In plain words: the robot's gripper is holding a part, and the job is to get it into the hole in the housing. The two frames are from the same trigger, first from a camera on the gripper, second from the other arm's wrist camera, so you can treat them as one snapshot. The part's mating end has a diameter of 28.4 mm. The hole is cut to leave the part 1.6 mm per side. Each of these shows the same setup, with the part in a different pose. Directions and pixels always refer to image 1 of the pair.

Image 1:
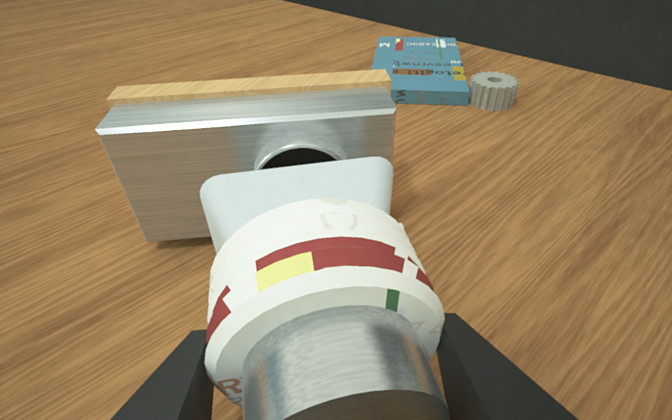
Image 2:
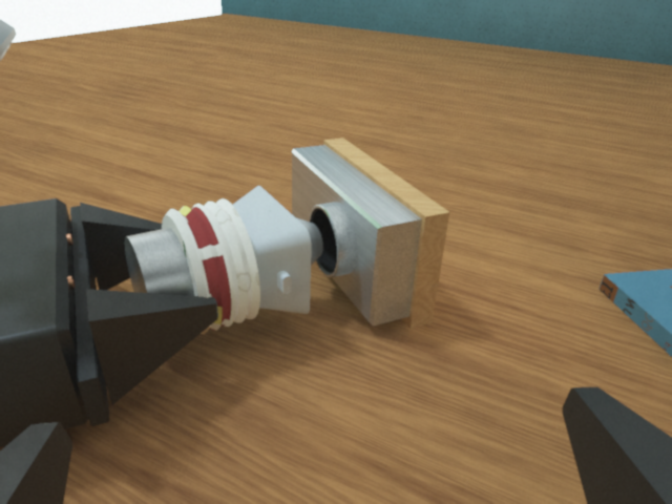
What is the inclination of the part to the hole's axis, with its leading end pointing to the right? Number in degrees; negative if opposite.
-6
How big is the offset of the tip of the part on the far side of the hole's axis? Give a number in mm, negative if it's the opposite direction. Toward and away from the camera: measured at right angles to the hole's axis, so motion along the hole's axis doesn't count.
-0.4
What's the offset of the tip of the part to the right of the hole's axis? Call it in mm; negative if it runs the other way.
-2.2
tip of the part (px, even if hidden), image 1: (296, 192)

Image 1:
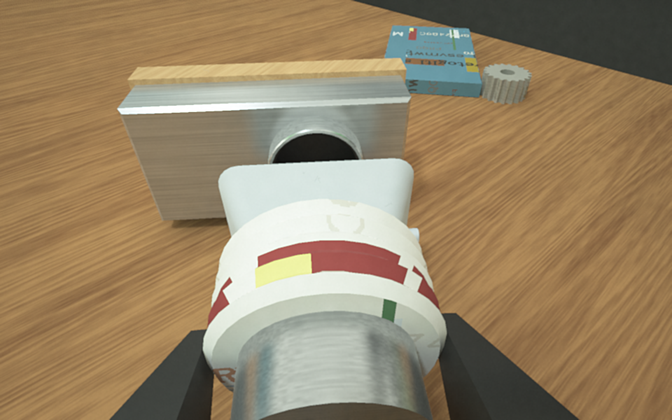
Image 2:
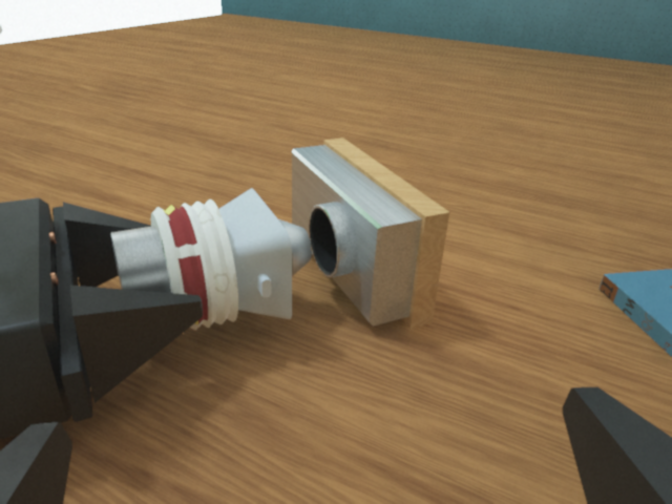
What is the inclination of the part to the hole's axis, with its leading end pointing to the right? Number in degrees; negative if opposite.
0
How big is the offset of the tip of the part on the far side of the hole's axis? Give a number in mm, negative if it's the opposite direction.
0.0
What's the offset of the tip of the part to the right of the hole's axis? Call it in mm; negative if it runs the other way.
0.0
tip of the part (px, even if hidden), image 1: (317, 187)

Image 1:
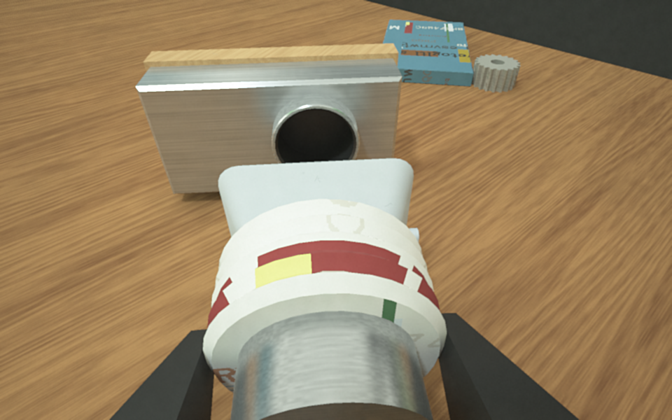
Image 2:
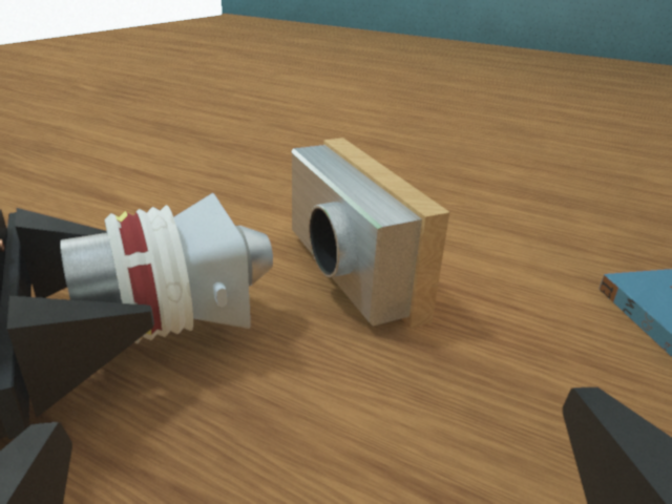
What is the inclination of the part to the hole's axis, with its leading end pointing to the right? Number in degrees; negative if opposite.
0
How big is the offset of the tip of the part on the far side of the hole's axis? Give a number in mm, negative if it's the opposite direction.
0.0
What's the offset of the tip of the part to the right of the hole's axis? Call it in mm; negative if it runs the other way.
-0.5
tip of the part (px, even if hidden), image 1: (317, 187)

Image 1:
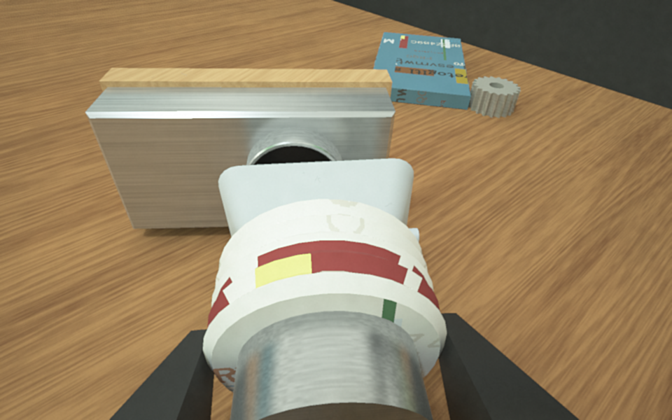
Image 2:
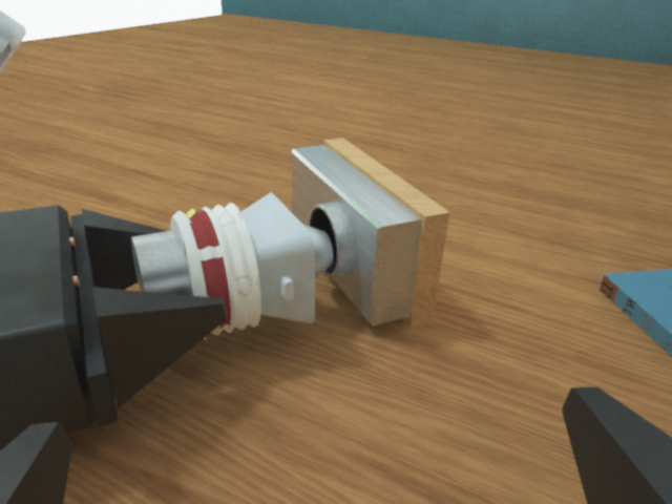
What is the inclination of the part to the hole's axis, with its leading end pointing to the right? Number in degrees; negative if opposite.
0
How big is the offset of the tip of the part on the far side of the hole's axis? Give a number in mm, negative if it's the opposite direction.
-0.5
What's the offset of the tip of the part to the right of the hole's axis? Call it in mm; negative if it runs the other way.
8.0
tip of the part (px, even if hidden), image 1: (317, 187)

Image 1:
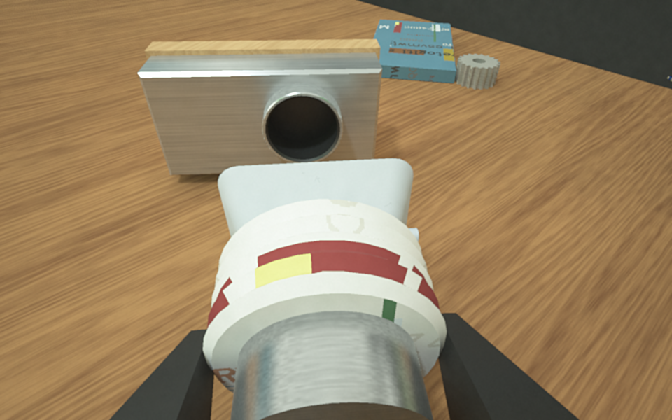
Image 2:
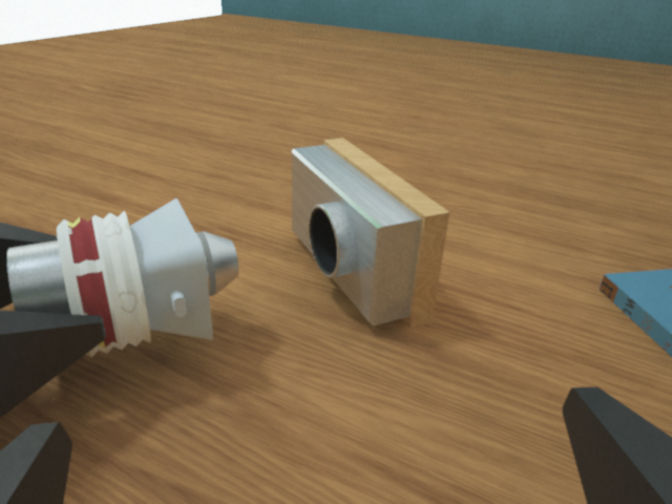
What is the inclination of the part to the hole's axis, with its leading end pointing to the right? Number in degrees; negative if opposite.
0
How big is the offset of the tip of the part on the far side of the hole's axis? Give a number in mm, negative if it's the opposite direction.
-2.8
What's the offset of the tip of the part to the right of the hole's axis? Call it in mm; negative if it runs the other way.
4.7
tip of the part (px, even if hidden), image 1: (316, 187)

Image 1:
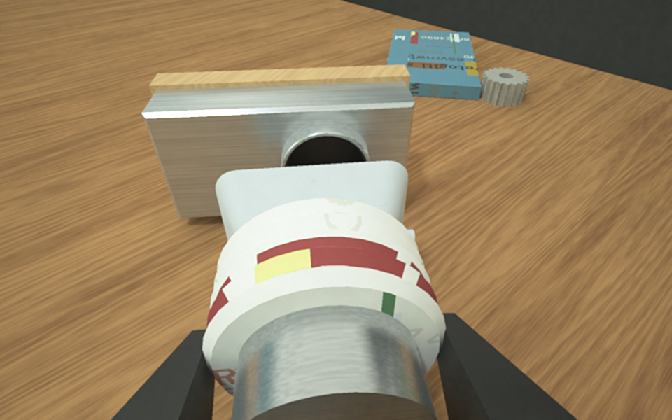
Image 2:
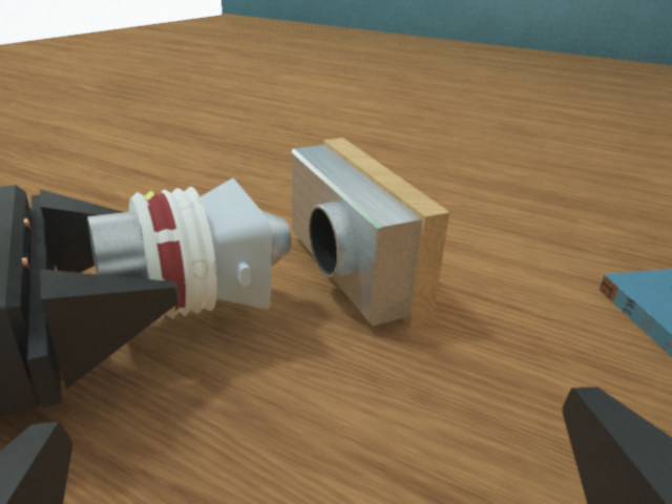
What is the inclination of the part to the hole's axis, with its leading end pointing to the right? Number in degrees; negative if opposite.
-2
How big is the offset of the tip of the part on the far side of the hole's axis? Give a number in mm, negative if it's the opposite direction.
-3.5
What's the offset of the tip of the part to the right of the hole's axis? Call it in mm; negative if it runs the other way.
-5.6
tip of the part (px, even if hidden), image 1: (313, 193)
